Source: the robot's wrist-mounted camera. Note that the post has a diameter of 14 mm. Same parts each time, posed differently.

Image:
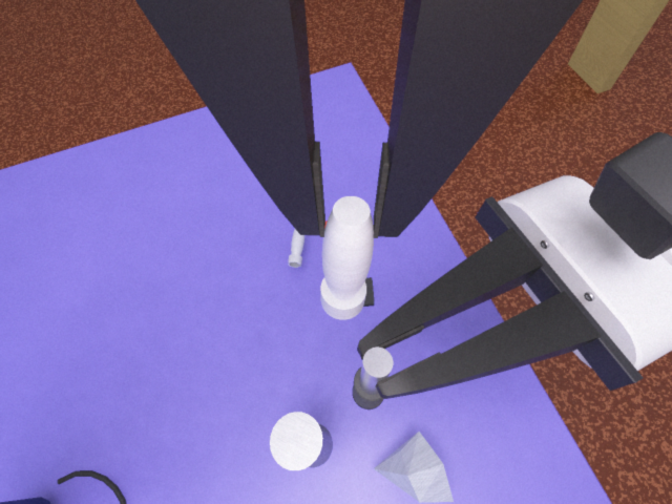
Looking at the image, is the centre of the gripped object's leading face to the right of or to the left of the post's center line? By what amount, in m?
0.0190 m left
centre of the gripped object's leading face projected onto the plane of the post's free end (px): x=342, y=322

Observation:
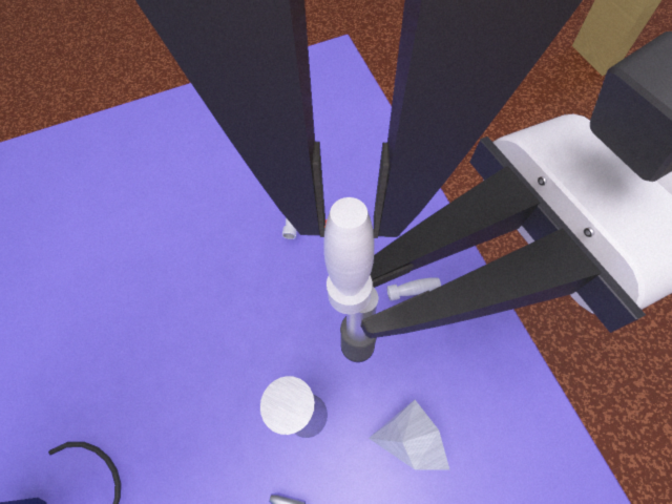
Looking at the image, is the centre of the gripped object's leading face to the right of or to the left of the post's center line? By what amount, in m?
0.0057 m left
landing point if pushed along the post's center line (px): x=349, y=297

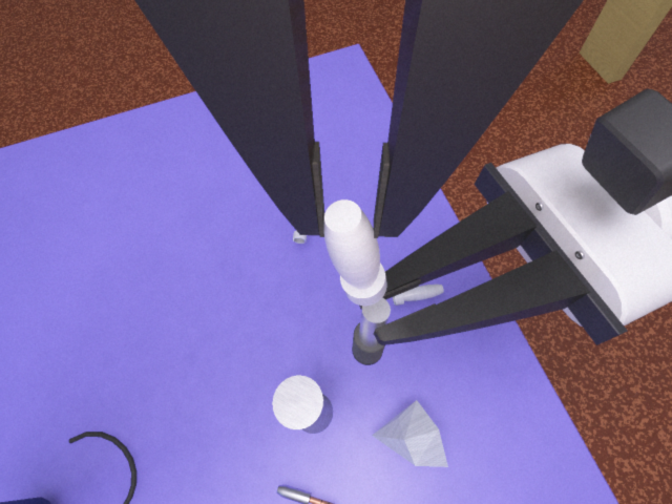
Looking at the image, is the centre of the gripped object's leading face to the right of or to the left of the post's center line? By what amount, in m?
0.0067 m left
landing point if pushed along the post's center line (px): x=362, y=308
